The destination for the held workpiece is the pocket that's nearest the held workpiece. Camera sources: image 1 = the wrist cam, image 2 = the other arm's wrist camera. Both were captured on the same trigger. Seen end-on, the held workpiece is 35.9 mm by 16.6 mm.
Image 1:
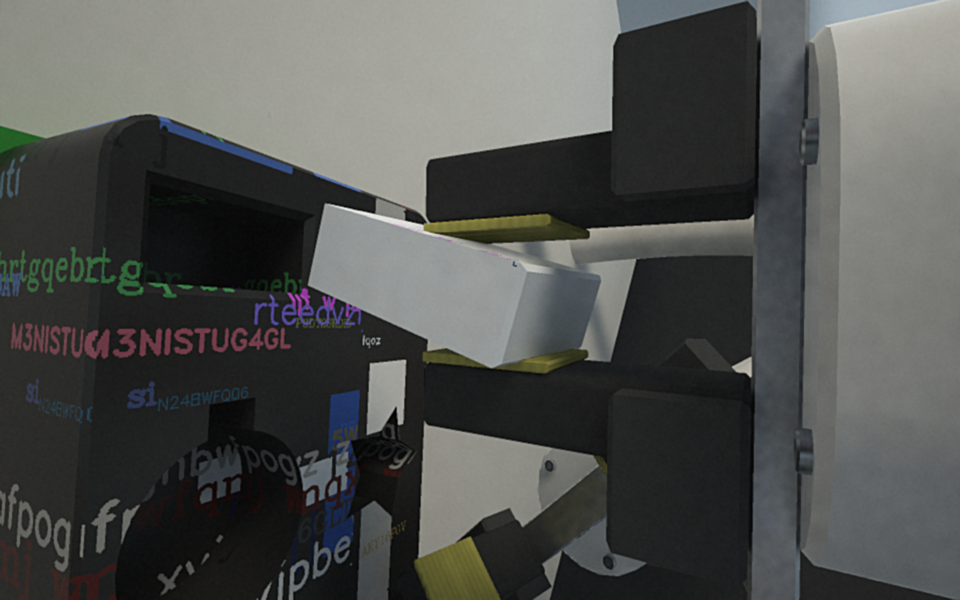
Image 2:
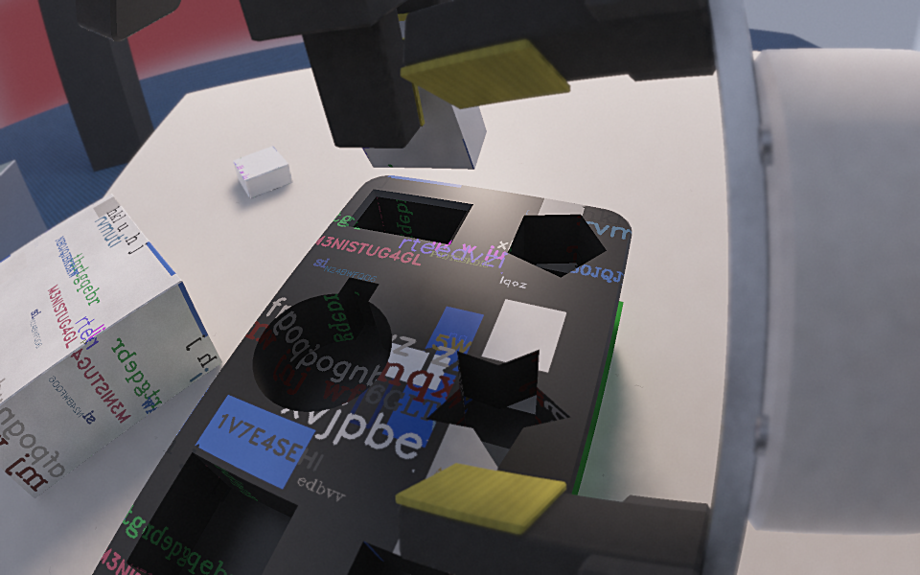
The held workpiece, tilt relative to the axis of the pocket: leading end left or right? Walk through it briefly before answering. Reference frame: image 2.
Leading end at (429, 151)
10 mm back along its center line: (420, 130)
If it were straight, that would be at (426, 125)
The difference has a component of 6.5 px left
At about 3.16 px/mm, that's 6.5 / 3.16 = 2.1 mm
Its back end leans asin(2.1 / 10) = 12° that way, so its leading end points right
=> right

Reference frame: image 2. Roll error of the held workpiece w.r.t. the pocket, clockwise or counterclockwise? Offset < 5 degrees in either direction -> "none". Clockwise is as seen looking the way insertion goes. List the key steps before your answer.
Across its leading end, its midline runs from (384, 151) to (478, 152)
Matched to the pocket, that would run from (385, 149) to (478, 154)
So it's rolled about 3° counterclockwise
=> none

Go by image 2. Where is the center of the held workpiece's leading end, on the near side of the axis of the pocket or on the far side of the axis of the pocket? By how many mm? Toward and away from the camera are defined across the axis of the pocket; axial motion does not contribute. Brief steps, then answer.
Image 2: leading end at (429, 151), pocket at (408, 214)
Image 1: leading end at (378, 252), pocket at (242, 246)
Let g be the gap along the axis, d the offset away from image 2's camera, and s the offset to the right in image 2
s ≈ 11.0 mm
In image 2 it looks 19.4 mm out along the axis: 0.79 g + 0.61 d - 0.02 s = 19.4
In image 1 it looks 2.6 mm across the axis (down is positive): -0.95 d - 0.32 s = 2.6
Solving: g = 29.8 mm, d = -6.4 mm
=> 6.4 mm to the near side

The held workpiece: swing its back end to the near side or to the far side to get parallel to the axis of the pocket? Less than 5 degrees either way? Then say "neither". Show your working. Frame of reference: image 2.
If it were straight, the held workpiece would be seen about 59° from end-on
It's seen about 48° from end-on
Its back end leans 59 - 48 = 11° to the near side, so its leading end points to the far side
=> far side
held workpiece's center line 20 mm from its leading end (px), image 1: (445, 275)
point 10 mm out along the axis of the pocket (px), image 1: (272, 245)
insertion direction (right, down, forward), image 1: [-0.90, -0.02, 0.44]
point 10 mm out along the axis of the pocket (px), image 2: (404, 193)
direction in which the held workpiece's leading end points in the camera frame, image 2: [0.24, 0.47, 0.85]
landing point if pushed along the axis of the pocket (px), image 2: (439, 220)
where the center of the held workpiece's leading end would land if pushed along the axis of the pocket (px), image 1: (287, 255)

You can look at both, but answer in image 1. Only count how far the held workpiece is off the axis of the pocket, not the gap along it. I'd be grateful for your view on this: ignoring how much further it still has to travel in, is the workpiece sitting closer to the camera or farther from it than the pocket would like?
farther

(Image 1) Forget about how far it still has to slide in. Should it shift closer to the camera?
Yes
